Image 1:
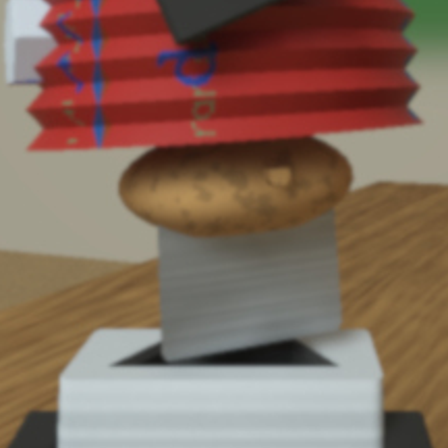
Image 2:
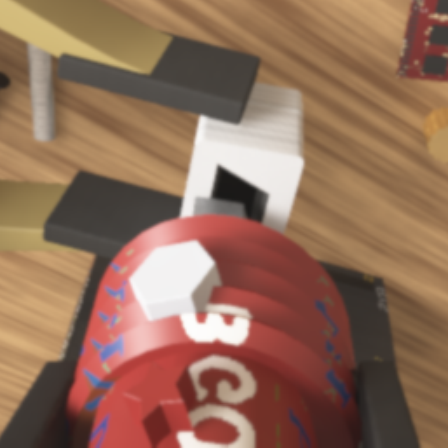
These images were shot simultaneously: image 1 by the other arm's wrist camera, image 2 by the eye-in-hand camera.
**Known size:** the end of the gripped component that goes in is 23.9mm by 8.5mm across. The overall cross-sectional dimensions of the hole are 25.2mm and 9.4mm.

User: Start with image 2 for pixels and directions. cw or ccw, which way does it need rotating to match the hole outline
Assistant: cw

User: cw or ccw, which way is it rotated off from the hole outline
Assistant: ccw

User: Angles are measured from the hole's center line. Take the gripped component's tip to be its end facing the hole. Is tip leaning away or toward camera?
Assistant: away

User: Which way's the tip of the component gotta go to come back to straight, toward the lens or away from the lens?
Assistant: Toward

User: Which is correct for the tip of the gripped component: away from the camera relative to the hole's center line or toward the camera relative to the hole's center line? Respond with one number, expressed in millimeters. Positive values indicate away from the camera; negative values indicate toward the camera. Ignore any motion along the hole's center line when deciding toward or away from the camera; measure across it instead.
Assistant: +2.2

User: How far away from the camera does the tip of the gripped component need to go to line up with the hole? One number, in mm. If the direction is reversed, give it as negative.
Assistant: -2.2

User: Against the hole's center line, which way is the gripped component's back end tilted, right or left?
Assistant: right
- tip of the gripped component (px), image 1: [244, 337]
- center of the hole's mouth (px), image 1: [227, 352]
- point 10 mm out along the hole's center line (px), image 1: [227, 270]
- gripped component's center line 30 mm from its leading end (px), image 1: [232, 99]
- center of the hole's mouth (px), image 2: [233, 223]
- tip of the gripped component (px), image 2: [230, 237]
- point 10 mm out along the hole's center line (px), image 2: [229, 261]
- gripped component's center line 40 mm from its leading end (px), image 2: [220, 422]
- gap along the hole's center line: 1.7 mm
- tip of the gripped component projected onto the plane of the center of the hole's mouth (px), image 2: [231, 231]
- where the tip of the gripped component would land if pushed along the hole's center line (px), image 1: [244, 351]
